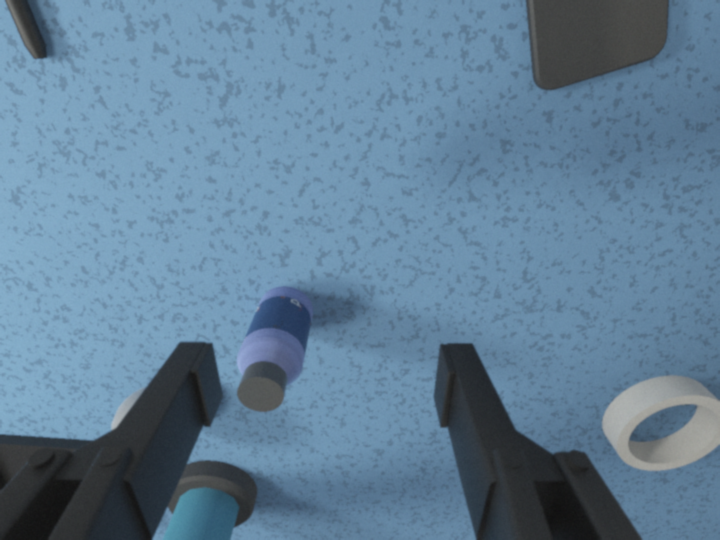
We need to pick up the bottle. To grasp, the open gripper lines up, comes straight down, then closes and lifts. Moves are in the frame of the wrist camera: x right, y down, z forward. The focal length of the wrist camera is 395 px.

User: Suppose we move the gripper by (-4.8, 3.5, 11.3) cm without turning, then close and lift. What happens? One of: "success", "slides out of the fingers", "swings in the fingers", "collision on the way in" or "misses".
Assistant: success
